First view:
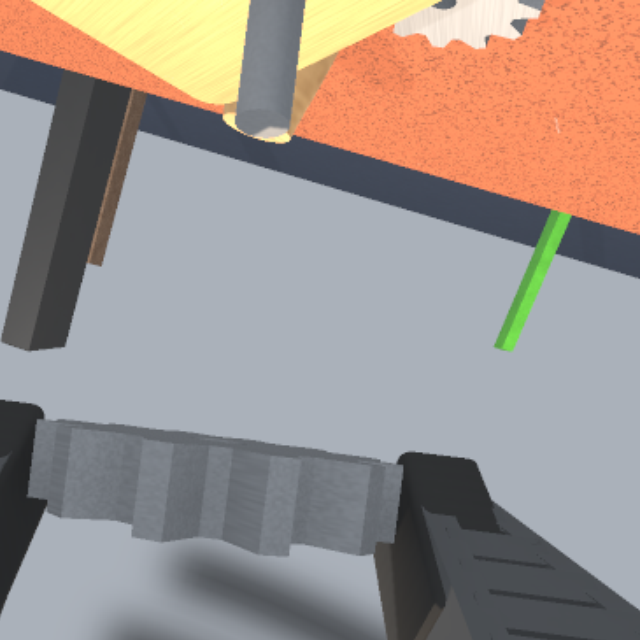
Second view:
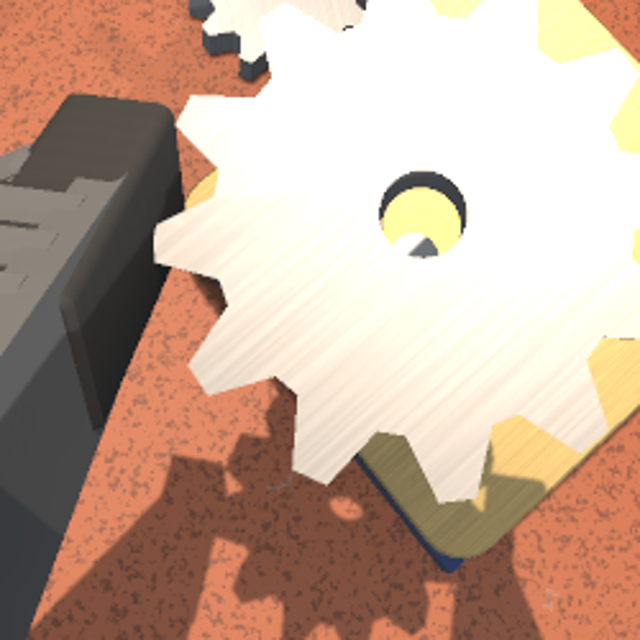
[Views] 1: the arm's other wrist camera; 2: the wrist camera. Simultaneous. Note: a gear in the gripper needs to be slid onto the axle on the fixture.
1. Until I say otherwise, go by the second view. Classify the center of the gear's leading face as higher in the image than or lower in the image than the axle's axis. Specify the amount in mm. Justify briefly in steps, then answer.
Leading end at (421, 226), axle at (414, 258)
Gap along the axis ≈ 41.2 mm
Pushed straight on, it lands at (416, 262)
Its miss has a component of 4.2 px toward the bottom of the picture
Scale that way ≈ 7.1 px/mm
Offset = 4.2 / 7.1 = 0.6 mm
Answer: Lower, 0.6 mm
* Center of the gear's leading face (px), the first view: (218, 440)
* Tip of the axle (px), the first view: (262, 124)
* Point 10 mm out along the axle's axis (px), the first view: (252, 201)
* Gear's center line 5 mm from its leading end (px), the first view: (214, 479)
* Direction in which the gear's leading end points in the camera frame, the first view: [0.12, -0.99, 0.00]
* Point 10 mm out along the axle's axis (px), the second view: (414, 251)
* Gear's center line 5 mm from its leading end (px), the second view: (422, 219)
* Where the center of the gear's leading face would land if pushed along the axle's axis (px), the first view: (258, 121)
